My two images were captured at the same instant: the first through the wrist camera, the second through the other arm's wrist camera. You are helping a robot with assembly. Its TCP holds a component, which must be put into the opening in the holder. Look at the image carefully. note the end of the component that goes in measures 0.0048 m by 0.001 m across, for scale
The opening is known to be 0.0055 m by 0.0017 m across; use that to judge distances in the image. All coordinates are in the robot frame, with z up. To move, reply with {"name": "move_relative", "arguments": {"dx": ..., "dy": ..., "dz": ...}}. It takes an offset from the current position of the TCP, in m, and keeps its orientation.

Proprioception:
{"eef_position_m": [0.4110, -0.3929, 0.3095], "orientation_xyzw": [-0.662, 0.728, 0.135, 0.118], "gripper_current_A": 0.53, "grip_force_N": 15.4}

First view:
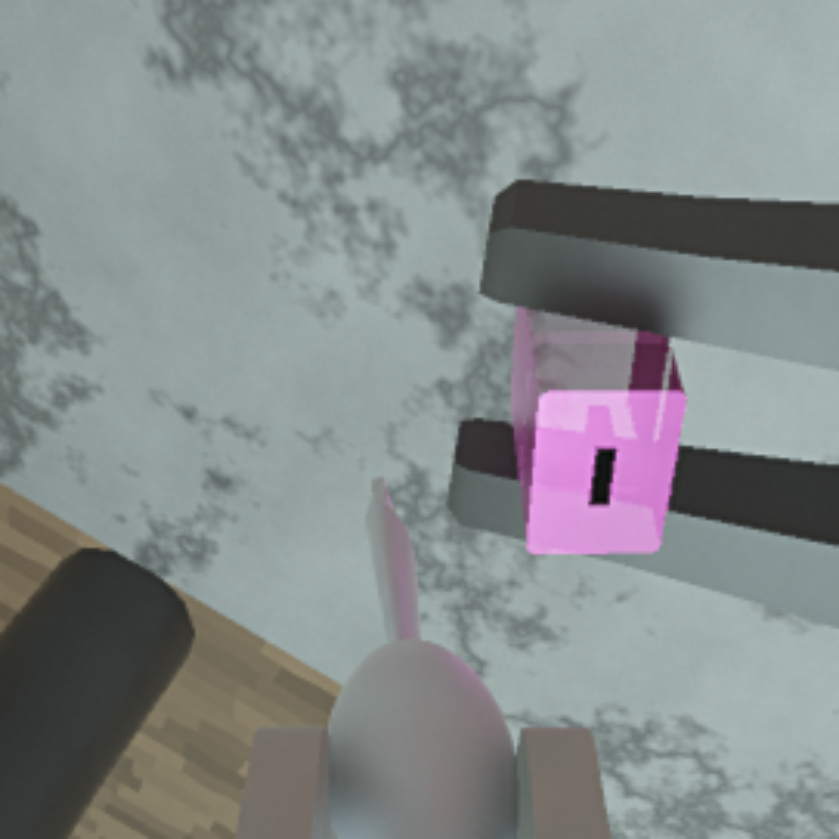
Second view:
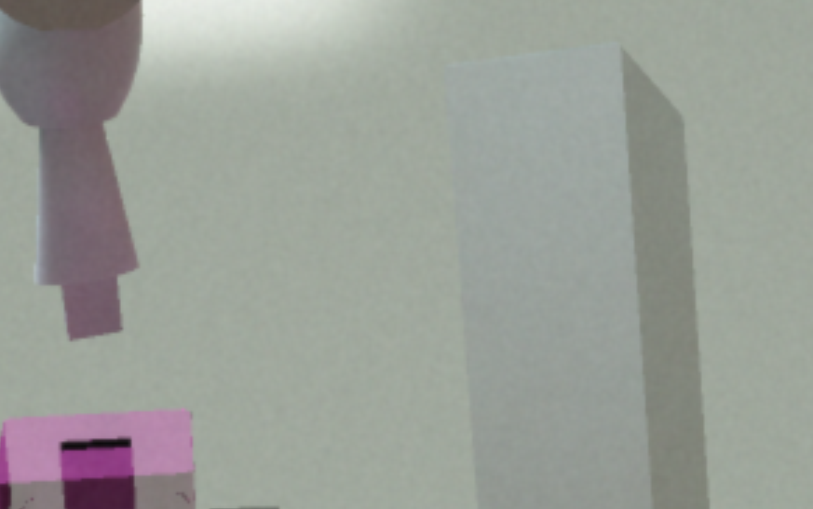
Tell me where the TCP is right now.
[0.4110, -0.3929, 0.3095]

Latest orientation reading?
[-0.662, 0.728, 0.135, 0.118]
